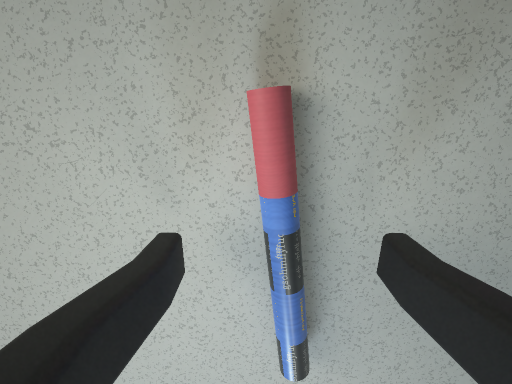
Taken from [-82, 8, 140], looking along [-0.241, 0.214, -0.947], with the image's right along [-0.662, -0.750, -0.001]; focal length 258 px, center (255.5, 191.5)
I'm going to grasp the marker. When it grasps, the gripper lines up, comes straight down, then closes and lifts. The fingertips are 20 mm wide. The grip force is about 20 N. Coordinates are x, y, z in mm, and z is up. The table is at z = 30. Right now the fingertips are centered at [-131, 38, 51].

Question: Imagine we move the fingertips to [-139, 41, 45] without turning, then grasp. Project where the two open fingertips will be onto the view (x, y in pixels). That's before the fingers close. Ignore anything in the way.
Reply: [197, 263] and [377, 263]

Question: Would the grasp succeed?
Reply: No

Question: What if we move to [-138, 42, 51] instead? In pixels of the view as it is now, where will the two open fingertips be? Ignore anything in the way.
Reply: [190, 272] and [381, 272]

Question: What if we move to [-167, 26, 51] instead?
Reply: [267, 295] and [452, 295]
